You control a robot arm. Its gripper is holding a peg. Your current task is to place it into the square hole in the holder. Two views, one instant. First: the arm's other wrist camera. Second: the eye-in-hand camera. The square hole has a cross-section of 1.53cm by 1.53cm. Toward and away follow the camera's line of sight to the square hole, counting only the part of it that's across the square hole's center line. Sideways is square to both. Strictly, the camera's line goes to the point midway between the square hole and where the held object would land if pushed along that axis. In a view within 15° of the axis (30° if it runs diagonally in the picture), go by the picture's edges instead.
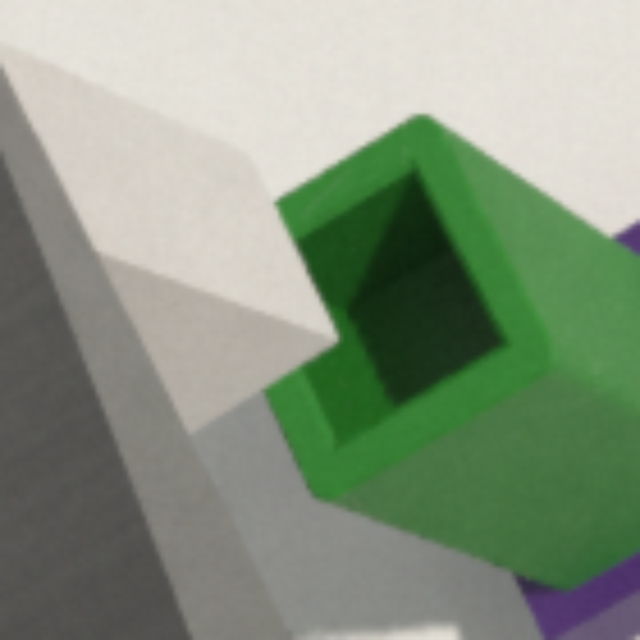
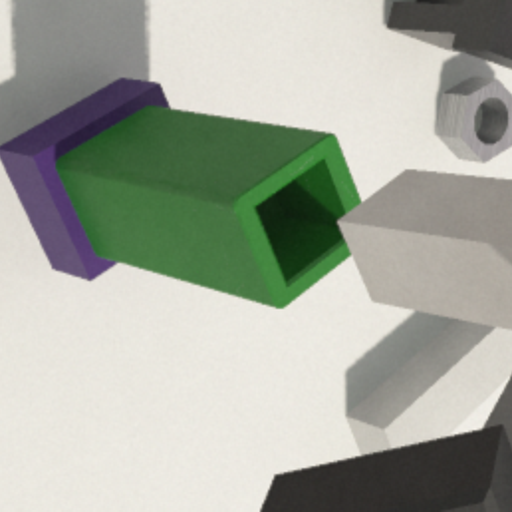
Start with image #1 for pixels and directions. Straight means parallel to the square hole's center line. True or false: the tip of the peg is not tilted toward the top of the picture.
False

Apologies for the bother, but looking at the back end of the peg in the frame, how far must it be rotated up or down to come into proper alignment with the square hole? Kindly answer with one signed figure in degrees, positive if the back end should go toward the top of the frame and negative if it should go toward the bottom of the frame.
+2°

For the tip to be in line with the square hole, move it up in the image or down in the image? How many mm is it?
up, 5.0 mm
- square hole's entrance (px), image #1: (372, 302)
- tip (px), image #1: (210, 298)
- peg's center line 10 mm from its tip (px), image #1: (146, 275)
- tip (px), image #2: (389, 234)
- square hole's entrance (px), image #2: (307, 219)
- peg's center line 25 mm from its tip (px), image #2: (495, 250)
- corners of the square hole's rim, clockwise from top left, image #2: (257, 207), (326, 158), (355, 231), (288, 282)
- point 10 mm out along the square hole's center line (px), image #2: (343, 227)
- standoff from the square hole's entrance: 27.6 mm
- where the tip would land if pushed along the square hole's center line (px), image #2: (285, 211)
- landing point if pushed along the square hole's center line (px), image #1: (350, 365)

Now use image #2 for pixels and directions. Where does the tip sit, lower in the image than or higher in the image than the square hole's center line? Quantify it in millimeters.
higher, 0.5 mm

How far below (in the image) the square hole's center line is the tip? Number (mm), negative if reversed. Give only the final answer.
-0.5
